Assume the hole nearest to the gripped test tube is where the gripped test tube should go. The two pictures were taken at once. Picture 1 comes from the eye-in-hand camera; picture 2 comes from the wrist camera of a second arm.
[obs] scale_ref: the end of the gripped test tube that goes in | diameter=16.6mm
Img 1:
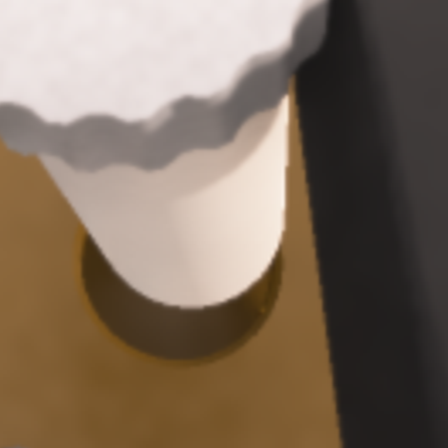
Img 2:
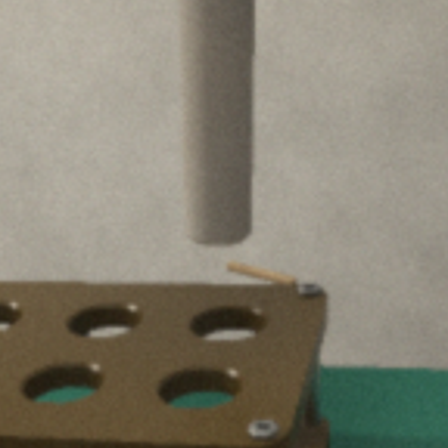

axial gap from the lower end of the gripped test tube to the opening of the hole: 25 mm
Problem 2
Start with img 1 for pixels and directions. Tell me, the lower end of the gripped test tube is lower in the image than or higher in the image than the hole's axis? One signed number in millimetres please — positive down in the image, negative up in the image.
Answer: -1
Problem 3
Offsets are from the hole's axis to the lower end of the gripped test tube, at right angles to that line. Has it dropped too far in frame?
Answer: No
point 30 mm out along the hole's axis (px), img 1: (187, 217)
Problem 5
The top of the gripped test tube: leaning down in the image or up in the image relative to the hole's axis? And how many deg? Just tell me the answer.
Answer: 0 degrees
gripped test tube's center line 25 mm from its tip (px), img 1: (175, 163)
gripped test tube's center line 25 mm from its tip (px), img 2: (217, 131)
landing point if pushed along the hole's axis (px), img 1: (180, 247)
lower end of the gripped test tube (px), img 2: (218, 234)
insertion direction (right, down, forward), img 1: [0.07, 0.32, 0.94]
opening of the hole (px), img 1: (177, 259)
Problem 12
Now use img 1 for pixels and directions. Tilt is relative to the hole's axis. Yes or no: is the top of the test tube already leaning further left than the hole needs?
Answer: yes
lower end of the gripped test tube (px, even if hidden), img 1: (189, 212)
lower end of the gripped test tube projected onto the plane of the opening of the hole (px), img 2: (226, 324)
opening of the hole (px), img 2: (228, 322)
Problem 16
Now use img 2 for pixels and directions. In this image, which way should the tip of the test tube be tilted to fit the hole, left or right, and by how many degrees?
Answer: Right, 4 degrees
